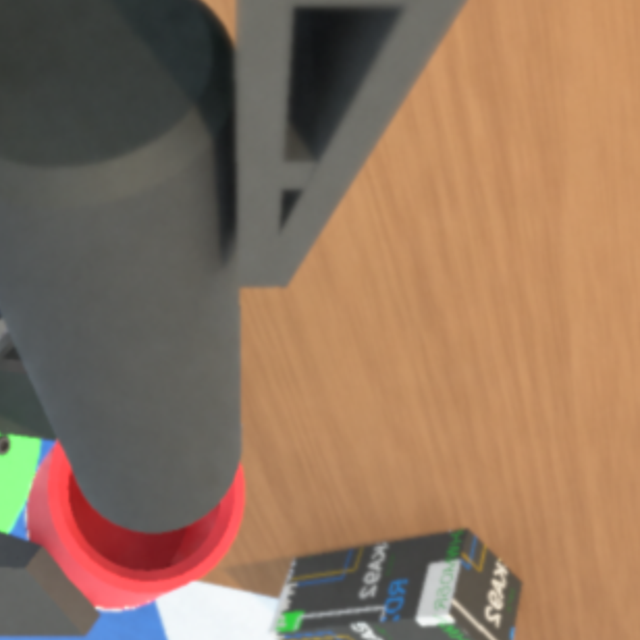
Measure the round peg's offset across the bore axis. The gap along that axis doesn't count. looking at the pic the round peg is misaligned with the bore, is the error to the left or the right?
to the left
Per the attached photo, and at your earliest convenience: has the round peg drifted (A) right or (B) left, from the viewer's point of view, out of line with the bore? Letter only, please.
B
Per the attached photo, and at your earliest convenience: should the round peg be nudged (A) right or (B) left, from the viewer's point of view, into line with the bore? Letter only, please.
A
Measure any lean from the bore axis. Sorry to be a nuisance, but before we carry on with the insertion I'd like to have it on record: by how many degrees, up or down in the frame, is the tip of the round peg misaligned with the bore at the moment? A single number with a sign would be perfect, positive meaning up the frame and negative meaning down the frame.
-5°
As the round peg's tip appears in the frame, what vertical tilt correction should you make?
Tip tilted up
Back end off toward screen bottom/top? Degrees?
Toward screen top, 5°
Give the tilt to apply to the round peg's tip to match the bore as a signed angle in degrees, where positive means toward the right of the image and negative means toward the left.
-20°
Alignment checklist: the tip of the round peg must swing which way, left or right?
left
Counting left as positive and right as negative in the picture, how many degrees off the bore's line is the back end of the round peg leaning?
20°
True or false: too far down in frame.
False
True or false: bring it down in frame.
True
